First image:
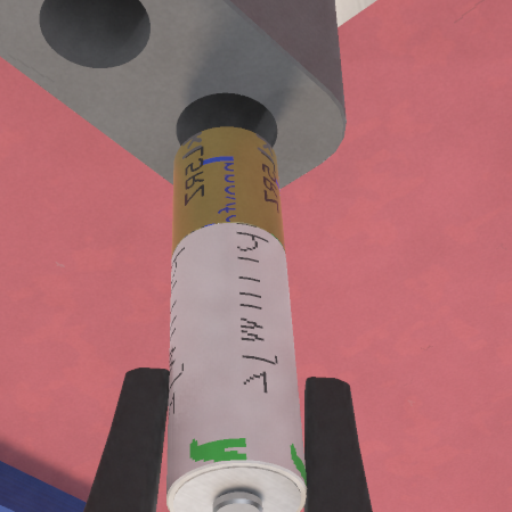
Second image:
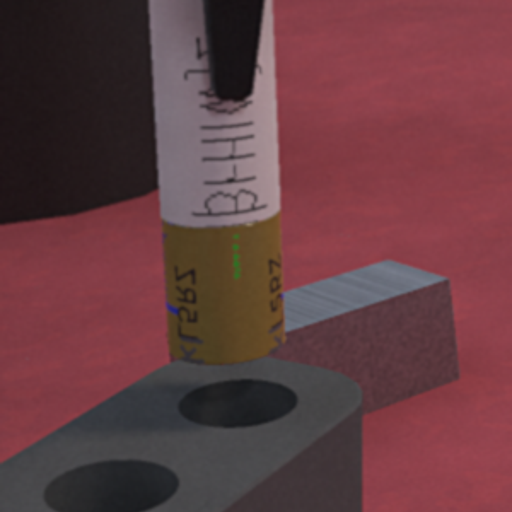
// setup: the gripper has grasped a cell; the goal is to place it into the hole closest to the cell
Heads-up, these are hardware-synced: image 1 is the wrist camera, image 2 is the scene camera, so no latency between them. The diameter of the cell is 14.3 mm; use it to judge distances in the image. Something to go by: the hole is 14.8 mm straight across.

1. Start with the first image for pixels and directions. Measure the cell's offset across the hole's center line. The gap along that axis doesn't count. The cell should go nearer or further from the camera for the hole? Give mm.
Further, 1.3 mm.
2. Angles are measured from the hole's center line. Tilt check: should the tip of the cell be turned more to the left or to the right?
right
